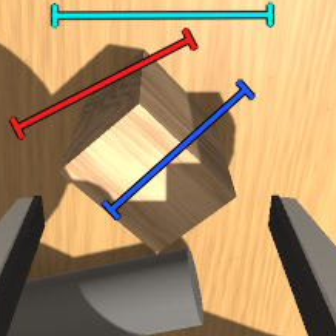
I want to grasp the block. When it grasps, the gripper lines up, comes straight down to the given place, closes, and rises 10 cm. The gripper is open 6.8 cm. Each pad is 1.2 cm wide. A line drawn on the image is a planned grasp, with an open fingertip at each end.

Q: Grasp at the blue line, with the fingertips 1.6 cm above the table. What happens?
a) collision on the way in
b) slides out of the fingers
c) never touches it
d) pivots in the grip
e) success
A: e
